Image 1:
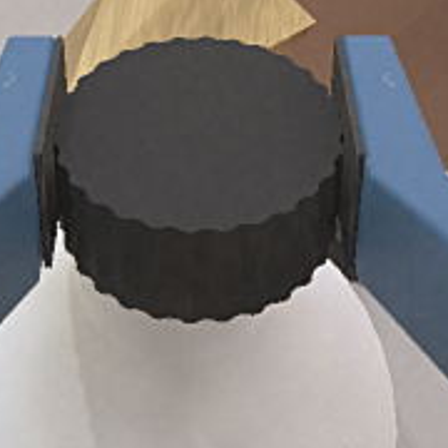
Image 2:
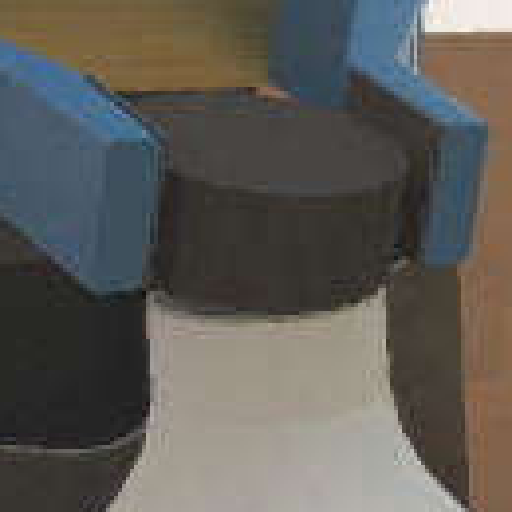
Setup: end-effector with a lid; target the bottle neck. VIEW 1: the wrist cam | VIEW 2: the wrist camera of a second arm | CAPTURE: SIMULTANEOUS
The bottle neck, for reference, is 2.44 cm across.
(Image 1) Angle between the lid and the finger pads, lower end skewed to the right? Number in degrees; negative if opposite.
0

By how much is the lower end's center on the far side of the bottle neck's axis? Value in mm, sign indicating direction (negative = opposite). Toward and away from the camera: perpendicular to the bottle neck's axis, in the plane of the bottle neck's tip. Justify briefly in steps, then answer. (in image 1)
Image 1: lower end at [198, 208], bottle neck at [182, 215]
Image 2: lower end at [244, 252], bottle neck at [265, 288]
Let g be the gap along the axis, d the offset away from image 1's camera, and s the offset to the right in image 1
s ≈ 1.7 mm
In image 1 it looks 0.9 mm out along the axis: 0.53 g + 0.85 d - 0.01 s = 0.9
In image 2 it looks 3.8 mm out along the axis: 0.97 g - 0.22 d - 0.08 s = 3.8
Solving: g = 3.8 mm, d = -1.3 mm
Answer: -1.3

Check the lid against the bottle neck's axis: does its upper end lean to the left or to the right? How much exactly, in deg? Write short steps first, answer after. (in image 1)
Lower end at [198, 208]
10 mm back along its center line: [198, 139]
If it were straight, that would be at [207, 155]
The difference has a component of 10.9 px to the left
At about 9.48 px/mm, that's 10.9 / 9.48 = 1.1 mm
Its upper end leans asin(1.1 / 10) = 6° that way, so its lower end points to the right
Answer: 6° left

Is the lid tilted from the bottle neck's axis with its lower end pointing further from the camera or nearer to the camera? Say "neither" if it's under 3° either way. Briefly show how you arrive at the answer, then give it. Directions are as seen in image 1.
Lower end at [198, 208]
10 mm back along its center line: [198, 139]
If it were straight, that would be at [207, 155]
The difference has a component of 16.6 px further from the camera
At about 7.92 px/mm, that's 16.6 / 7.92 = 2.1 mm
Its upper end leans asin(2.1 / 10) = 12° that way, so its lower end points nearer to the camera
Answer: nearer
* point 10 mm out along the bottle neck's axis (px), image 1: [190, 163]
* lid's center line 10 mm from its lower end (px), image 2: [257, 161]
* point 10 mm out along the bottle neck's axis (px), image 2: [260, 192]
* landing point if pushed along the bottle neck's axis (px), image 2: [245, 288]
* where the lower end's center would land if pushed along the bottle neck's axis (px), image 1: [195, 227]

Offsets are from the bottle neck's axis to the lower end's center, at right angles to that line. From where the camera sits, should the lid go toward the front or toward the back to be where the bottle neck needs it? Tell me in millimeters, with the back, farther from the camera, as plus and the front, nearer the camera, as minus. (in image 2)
-0.6 mm

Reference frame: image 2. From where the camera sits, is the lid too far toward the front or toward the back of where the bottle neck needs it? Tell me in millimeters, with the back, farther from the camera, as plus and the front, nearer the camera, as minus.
+0.6 mm
